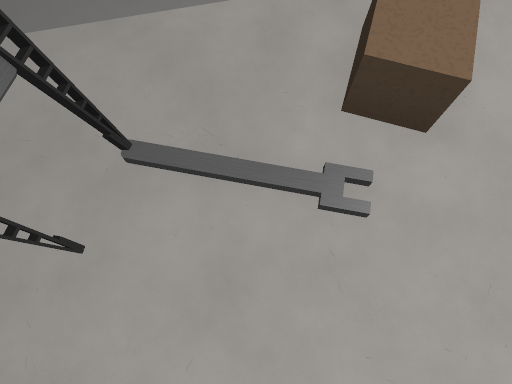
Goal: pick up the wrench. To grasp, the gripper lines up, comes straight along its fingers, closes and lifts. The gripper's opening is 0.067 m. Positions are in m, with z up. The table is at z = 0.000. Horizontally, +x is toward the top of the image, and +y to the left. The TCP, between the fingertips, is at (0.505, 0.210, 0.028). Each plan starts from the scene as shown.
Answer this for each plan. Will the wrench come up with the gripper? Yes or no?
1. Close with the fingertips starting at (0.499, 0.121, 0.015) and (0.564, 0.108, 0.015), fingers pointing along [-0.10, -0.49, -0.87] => No
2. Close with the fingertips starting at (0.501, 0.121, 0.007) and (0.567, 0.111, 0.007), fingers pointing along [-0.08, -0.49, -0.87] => Yes
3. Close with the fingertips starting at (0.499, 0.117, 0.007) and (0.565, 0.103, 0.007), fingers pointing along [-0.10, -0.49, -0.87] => Yes
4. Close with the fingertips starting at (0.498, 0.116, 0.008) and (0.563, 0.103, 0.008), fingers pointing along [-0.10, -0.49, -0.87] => Yes
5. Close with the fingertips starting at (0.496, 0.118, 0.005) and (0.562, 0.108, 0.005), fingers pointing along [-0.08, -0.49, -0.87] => Yes
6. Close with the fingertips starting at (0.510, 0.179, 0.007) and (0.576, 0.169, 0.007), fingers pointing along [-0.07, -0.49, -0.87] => Yes
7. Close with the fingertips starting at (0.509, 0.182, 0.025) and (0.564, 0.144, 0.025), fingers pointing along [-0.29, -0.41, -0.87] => No
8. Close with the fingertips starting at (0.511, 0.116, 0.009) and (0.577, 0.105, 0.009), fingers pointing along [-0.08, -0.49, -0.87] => Yes
